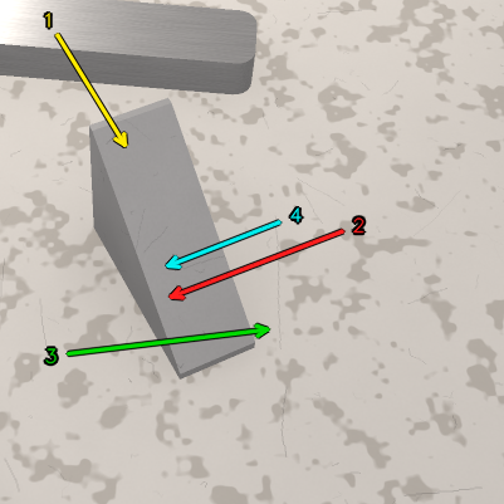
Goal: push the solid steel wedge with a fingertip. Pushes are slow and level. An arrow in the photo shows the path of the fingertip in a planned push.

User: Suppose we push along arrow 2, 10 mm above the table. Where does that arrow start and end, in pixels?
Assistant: From [342, 231] to [171, 296]

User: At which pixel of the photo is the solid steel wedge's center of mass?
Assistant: [159, 232]

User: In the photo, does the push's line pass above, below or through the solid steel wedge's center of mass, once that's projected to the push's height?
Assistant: Below it

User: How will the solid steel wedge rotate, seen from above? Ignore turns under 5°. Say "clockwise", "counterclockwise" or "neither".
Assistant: clockwise
